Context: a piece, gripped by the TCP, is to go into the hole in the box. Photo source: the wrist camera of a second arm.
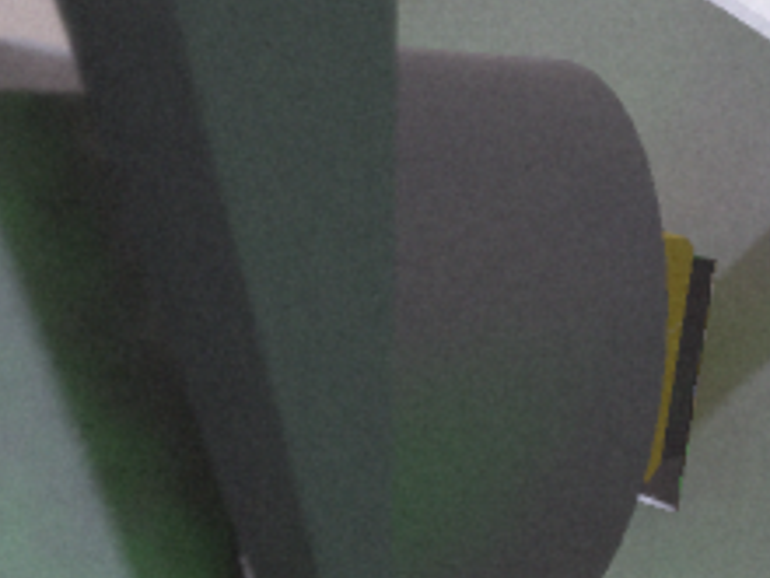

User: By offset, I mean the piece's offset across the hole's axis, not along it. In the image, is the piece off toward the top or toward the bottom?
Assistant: Top
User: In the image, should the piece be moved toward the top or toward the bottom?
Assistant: Bottom
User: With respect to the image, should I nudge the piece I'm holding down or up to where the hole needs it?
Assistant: down
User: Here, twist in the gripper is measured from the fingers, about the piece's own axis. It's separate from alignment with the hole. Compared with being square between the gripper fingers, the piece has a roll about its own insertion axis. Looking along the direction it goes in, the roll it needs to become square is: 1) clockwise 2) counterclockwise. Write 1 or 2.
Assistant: 2
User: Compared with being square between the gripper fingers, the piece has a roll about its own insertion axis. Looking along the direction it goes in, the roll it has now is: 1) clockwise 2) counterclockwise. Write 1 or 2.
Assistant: 1
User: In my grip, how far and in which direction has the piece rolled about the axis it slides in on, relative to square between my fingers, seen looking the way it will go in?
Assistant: 3° clockwise
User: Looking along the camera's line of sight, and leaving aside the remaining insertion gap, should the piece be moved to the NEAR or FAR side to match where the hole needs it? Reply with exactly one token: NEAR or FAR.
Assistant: FAR
